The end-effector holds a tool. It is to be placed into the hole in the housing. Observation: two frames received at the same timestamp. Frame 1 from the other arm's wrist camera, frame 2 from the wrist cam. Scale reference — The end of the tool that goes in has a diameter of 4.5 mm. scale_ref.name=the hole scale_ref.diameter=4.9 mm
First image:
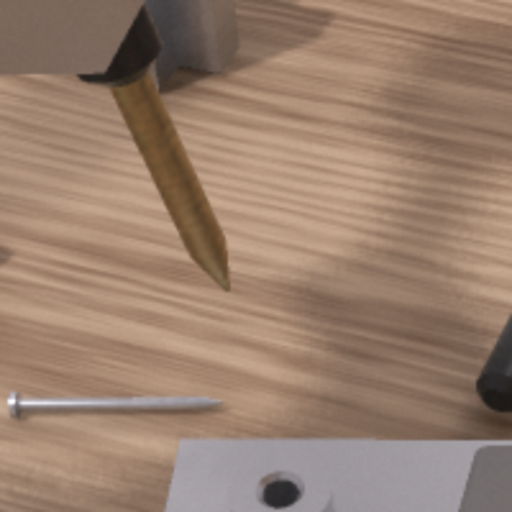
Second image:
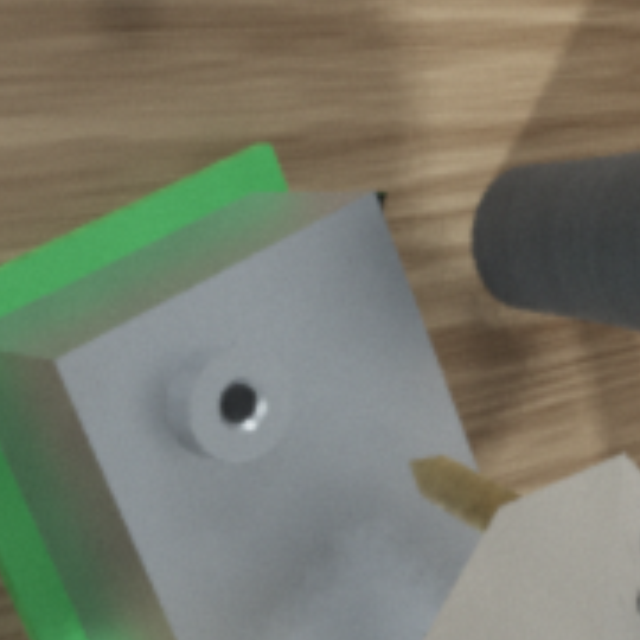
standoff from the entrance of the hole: 37.3 mm
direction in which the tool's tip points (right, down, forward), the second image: [-0.51, -0.03, 0.86]
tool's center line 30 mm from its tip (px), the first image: x=130, y=81
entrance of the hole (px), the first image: x=279, y=489

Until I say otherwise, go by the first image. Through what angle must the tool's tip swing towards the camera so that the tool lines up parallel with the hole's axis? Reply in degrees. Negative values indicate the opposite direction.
-5

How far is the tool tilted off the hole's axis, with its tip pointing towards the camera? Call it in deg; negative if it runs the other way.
+5
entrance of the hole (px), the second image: x=242, y=404

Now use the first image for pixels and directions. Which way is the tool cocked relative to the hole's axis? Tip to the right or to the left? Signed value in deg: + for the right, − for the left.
+13

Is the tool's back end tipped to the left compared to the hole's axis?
yes
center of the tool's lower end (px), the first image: x=227, y=290
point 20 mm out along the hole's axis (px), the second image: x=334, y=422
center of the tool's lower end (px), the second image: x=412, y=463
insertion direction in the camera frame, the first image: [-0.04, 0.74, 0.67]
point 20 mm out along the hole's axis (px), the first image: x=265, y=385

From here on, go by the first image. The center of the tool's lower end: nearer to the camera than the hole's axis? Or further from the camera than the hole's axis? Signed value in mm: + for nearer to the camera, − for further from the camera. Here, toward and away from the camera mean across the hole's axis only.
+0.5
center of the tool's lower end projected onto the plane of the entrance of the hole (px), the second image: x=228, y=423
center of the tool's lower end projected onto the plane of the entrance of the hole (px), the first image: x=259, y=496
